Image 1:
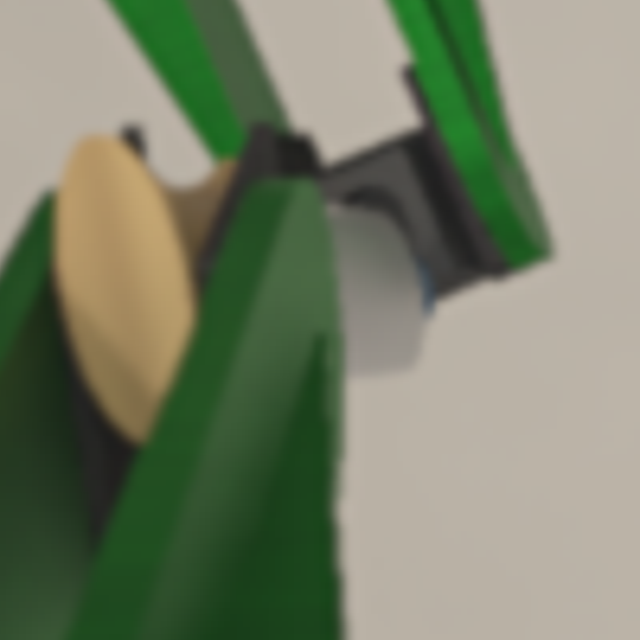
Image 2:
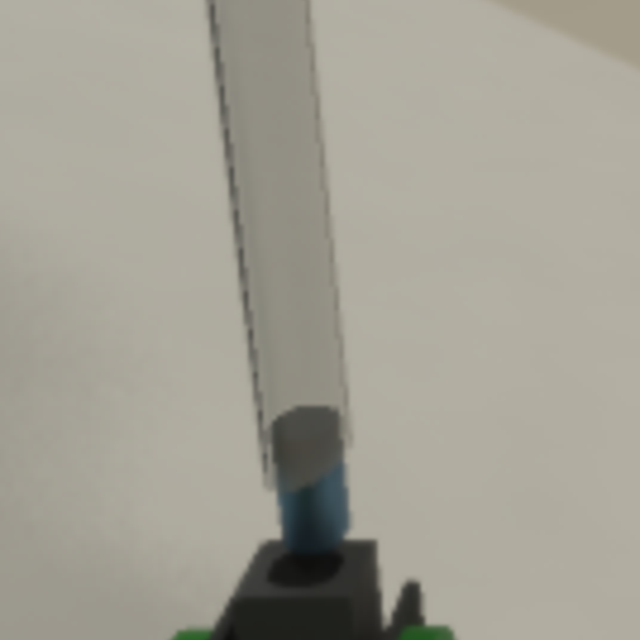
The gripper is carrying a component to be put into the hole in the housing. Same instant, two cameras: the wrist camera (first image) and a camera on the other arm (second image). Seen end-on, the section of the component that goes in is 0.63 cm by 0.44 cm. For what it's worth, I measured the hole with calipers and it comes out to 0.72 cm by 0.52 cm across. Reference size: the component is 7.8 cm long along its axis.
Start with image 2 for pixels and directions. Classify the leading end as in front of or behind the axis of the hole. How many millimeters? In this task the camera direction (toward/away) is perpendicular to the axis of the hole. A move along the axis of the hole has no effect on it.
behind, 5.1 mm
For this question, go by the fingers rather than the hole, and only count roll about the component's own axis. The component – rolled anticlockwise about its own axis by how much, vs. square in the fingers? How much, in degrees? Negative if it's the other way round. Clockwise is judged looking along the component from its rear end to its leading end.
11
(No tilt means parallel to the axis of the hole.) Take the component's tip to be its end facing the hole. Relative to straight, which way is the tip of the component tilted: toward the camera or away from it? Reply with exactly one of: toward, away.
away
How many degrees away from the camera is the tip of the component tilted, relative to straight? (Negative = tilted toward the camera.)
4°
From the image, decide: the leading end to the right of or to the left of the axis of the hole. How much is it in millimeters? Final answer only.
right, 1.1 mm
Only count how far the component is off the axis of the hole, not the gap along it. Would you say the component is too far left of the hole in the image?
No
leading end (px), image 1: (404,292)
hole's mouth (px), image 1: (376,230)
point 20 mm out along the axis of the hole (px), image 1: (332,237)
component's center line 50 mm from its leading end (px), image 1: (250,290)
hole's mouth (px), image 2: (305,568)
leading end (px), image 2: (317,536)
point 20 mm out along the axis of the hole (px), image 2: (275,309)
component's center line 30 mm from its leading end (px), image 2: (276,154)
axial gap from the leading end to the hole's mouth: 0.3 mm
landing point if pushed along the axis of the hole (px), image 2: (317,540)
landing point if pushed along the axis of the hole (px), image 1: (404,292)
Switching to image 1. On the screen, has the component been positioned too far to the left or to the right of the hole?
It has been positioned too far to the right.
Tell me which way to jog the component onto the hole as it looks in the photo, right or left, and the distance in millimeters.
Left, 2.2 millimeters
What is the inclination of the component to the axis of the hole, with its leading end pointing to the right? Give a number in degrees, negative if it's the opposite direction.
2
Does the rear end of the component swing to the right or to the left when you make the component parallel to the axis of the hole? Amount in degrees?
right, 2°
